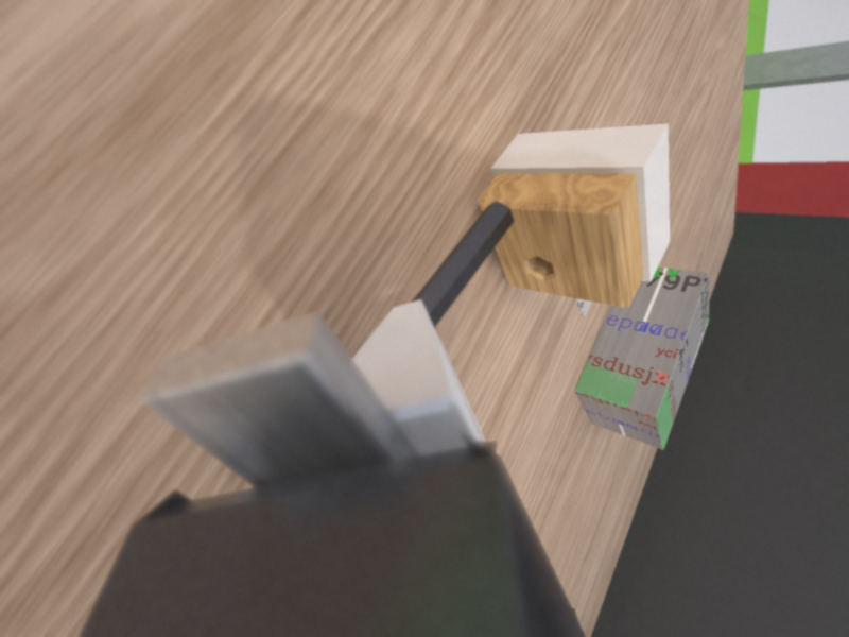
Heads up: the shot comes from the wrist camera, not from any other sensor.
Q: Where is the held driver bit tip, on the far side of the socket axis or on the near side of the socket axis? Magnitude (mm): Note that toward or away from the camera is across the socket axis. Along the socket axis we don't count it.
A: 24.4 mm to the near side
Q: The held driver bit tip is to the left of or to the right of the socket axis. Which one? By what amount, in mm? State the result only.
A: 19.9 mm left
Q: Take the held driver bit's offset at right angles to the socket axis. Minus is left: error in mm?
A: -19.9 mm
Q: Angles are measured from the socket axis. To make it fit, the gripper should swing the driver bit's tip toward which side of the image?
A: Left
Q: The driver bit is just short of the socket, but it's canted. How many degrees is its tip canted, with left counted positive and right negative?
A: -2°
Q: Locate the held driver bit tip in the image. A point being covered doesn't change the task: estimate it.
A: x=501, y=212
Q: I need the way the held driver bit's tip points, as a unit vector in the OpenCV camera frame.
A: [0.57, -0.74, 0.35]
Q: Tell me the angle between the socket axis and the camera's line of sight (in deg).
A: 53
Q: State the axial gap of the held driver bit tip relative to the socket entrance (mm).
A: 8.6
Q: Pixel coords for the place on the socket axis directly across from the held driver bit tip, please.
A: x=528, y=286
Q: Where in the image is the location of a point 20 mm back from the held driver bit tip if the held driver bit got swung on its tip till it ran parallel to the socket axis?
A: x=467, y=259
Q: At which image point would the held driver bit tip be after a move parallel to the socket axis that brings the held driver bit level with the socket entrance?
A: x=515, y=193
